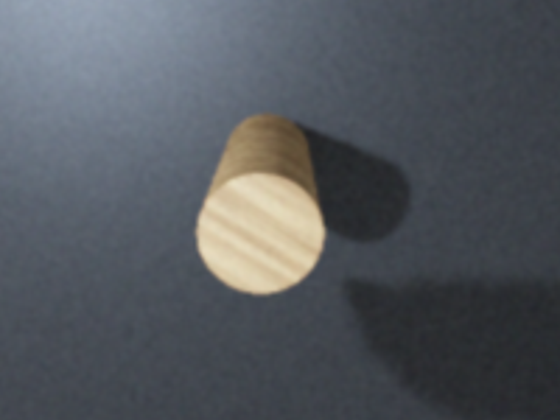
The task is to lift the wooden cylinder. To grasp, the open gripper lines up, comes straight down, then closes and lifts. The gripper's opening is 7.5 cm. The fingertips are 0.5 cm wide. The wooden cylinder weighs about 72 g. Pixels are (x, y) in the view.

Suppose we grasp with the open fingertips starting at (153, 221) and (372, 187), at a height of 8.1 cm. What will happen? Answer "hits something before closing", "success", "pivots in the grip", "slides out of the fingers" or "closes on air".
success
